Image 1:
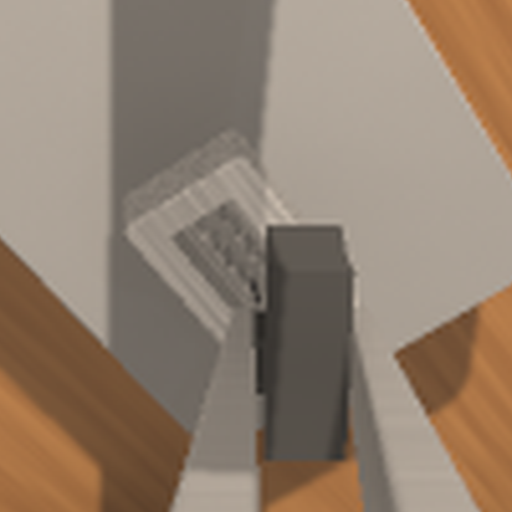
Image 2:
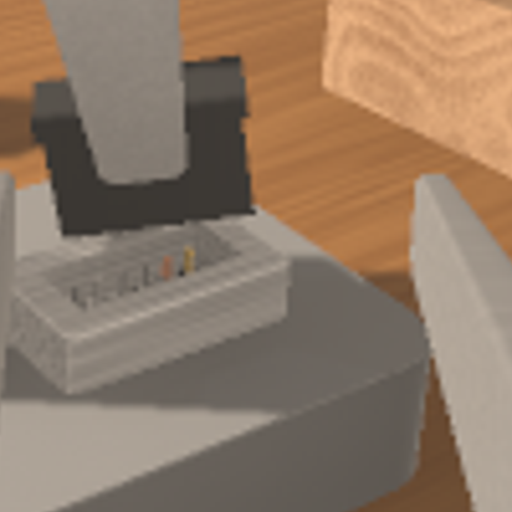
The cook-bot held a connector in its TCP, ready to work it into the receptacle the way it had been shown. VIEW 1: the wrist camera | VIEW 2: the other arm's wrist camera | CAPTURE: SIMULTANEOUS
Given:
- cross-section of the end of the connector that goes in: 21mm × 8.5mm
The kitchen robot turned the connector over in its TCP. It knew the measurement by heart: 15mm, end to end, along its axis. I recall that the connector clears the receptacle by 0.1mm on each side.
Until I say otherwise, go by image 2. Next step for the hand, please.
Swing the connector's rear end 10 deg to the right and 8 deg further from the camera, pivoting on its leading end. Twist it 34 deg anticlockwise, as seen from its rear end. Move the connector 1.4 mm to the left and 5.6 mm nearer to the camera. Then slide it straight in.
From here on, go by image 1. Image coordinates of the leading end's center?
(301, 306)
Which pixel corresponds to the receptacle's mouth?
(250, 278)
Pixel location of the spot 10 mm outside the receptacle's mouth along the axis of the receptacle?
(262, 328)
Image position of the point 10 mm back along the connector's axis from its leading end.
(305, 346)
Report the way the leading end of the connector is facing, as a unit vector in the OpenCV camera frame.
[-0.01, -0.40, 0.92]
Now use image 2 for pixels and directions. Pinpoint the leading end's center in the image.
(157, 205)
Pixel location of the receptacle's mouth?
(142, 263)
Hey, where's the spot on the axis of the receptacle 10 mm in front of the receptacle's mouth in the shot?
(145, 181)
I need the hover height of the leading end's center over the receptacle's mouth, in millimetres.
4.1
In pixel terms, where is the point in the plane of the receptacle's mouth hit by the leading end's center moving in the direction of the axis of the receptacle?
(155, 237)
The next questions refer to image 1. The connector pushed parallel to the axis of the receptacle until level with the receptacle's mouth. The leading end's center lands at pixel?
(295, 286)
